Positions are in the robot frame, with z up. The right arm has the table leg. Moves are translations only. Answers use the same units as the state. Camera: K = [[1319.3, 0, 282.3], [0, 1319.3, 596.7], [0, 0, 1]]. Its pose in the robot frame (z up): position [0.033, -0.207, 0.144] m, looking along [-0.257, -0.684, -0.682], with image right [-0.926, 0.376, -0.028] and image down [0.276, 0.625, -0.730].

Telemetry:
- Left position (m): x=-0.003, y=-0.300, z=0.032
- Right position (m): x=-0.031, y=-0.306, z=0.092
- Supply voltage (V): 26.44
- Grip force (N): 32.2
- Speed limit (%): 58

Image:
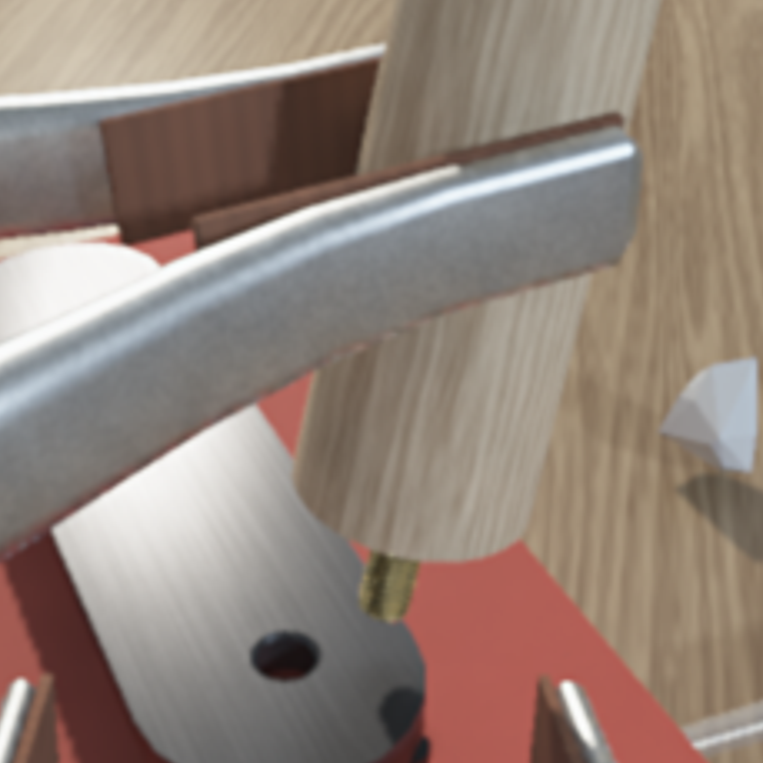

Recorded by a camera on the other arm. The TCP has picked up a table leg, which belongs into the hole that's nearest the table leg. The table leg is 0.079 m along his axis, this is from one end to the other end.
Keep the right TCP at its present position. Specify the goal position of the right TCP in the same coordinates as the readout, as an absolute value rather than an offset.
x=-0.031, y=-0.306, z=0.092
